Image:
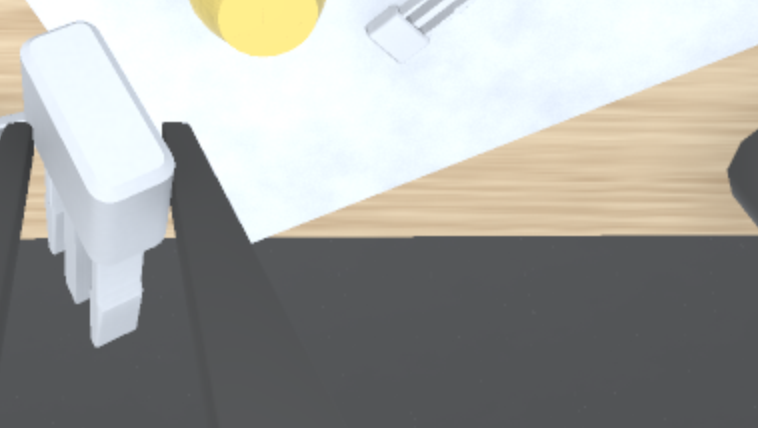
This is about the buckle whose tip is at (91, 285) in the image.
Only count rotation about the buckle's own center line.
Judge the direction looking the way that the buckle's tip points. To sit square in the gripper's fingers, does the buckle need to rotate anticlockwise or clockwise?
Clockwise

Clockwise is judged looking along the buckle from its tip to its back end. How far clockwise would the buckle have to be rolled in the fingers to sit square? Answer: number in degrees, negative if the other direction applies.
-25

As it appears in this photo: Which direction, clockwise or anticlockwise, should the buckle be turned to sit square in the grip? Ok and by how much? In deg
Clockwise, 25°
